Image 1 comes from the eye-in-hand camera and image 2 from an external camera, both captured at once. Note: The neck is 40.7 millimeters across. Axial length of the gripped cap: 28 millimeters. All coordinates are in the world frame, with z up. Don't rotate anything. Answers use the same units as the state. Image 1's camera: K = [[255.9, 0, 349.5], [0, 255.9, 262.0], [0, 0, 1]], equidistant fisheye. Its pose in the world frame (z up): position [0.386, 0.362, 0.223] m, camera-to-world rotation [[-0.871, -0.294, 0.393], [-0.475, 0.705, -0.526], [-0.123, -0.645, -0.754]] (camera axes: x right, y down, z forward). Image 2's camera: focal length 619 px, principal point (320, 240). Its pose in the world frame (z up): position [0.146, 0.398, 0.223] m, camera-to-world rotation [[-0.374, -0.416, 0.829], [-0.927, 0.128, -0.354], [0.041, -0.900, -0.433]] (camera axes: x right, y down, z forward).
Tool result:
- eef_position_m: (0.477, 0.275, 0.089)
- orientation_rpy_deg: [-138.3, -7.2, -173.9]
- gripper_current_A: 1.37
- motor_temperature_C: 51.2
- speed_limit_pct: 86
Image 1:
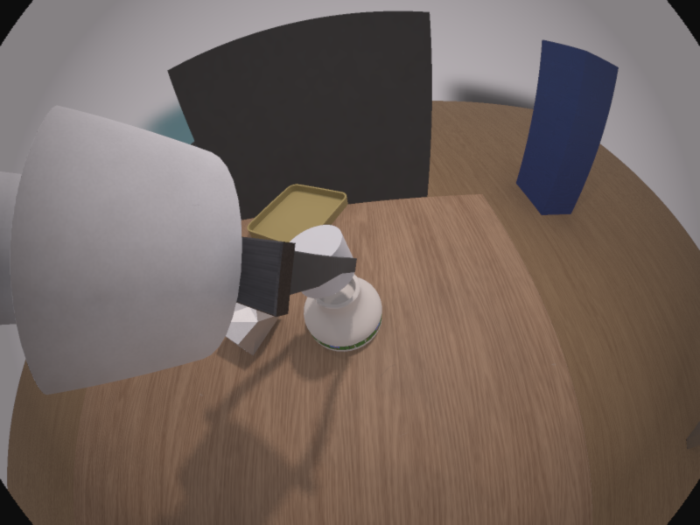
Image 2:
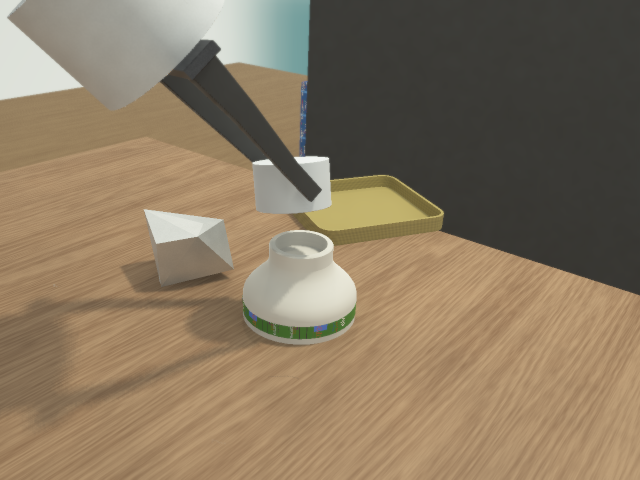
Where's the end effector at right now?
(0.477, 0.275, 0.089)
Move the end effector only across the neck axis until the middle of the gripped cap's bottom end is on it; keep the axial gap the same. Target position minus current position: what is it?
(0.000, -0.006, 0.000)
